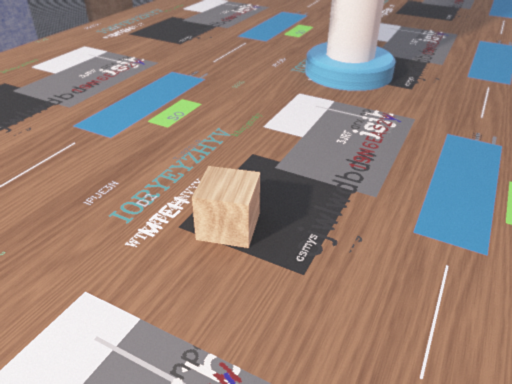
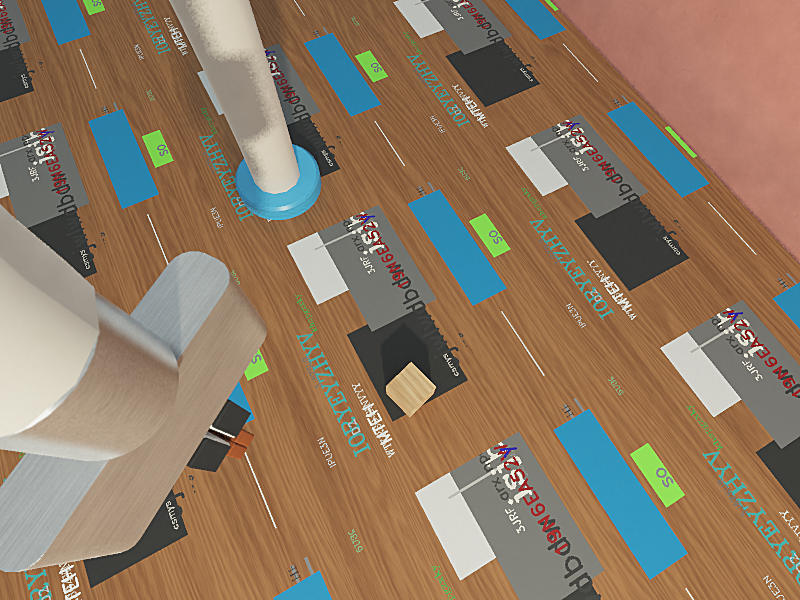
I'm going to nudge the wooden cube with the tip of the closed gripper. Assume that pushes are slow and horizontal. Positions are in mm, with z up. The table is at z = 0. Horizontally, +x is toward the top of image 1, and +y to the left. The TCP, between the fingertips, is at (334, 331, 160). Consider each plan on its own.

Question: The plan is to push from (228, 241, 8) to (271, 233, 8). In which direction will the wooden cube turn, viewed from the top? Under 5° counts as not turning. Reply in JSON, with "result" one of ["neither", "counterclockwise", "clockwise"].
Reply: {"result": "clockwise"}

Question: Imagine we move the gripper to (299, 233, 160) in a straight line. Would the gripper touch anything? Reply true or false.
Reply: false

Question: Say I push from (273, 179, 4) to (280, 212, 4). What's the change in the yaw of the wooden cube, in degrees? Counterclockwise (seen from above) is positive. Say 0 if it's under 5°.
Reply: 20

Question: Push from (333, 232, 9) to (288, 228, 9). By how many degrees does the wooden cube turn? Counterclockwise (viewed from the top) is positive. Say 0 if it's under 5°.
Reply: 23

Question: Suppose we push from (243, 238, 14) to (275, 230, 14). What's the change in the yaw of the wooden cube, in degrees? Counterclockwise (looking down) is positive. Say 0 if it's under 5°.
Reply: -47

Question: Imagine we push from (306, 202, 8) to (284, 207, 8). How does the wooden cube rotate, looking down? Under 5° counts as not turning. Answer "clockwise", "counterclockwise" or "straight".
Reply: clockwise
